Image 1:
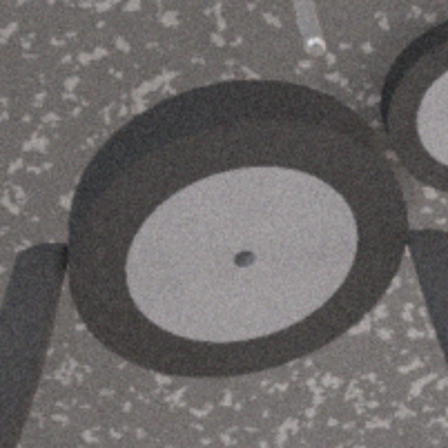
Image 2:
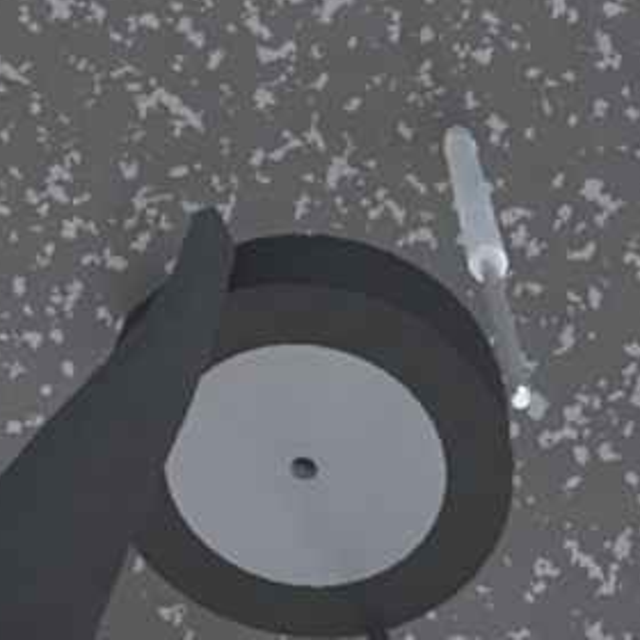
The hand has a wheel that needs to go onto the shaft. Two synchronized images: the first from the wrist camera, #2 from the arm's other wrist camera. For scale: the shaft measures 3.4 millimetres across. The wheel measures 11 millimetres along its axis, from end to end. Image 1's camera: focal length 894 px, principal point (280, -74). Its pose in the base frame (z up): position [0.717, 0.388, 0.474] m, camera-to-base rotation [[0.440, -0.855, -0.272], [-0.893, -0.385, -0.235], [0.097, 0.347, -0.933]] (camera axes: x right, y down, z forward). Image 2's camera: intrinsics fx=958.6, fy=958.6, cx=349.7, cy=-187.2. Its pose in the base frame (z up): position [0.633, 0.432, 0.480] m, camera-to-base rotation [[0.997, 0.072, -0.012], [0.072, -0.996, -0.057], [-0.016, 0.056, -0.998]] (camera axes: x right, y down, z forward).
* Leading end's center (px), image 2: (312, 402)
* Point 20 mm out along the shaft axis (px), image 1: (334, 114)
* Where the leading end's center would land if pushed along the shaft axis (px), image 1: (232, 189)
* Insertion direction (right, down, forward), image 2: [0.02, -0.06, 1.00]
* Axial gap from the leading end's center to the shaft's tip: 5.4 mm
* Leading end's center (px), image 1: (233, 209)

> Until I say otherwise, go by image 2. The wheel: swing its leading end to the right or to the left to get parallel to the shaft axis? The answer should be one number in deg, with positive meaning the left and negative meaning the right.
4

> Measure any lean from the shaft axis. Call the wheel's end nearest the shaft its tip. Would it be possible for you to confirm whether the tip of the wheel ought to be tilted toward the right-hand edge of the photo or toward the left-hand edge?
It ought to be tilted toward the left-hand edge.

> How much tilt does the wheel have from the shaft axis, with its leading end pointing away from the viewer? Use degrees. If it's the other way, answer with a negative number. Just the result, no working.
-8

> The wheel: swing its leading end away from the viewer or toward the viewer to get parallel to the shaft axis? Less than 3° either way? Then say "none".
Away
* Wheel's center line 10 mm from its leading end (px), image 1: (243, 254)
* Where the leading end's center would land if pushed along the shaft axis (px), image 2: (314, 377)
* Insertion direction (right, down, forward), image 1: [-0.10, -0.35, 0.93]
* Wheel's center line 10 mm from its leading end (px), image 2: (304, 462)
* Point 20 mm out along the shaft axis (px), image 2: (546, 506)

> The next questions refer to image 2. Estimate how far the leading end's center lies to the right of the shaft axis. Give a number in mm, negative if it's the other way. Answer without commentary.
-29.9

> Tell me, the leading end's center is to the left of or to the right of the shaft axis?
Left
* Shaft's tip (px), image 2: (521, 400)
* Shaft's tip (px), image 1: (316, 48)
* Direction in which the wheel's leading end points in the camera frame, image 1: [-0.20, -0.44, 0.88]

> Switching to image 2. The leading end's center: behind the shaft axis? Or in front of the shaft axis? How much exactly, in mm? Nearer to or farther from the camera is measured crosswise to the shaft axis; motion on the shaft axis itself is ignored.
In front, 5.6 mm

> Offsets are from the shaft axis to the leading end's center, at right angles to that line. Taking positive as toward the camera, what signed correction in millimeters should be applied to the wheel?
-5.6 mm

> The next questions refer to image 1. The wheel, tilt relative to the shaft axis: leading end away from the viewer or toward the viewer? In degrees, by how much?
Toward, 7°

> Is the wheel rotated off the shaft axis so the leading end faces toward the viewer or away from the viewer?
Toward
